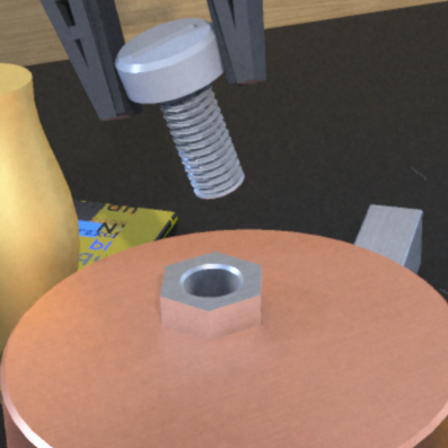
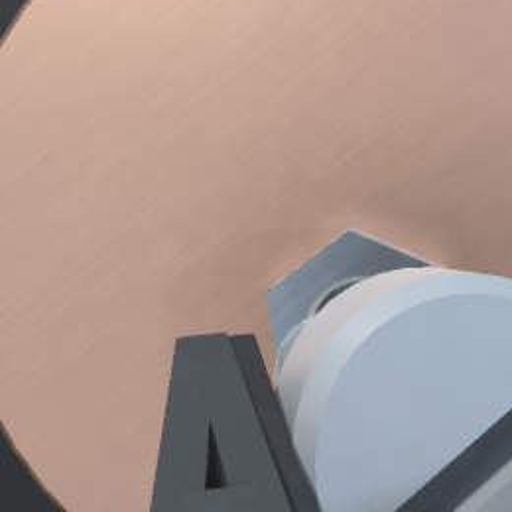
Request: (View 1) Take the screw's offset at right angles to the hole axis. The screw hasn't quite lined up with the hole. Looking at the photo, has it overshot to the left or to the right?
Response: It has overshot to the right.
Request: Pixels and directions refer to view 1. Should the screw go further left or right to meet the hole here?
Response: left
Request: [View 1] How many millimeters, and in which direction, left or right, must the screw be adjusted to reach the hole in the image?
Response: 3 mm, left
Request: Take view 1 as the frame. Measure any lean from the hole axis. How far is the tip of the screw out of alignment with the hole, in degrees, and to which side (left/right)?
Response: 17 degrees, right
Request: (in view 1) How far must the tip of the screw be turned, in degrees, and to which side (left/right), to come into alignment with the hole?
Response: 17 degrees, left
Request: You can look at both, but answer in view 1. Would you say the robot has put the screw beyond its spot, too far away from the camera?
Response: No
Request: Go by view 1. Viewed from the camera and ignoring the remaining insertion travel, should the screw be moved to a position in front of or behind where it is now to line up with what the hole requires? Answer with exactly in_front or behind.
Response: behind
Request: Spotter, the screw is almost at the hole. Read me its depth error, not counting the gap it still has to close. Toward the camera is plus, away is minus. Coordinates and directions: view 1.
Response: +1 mm
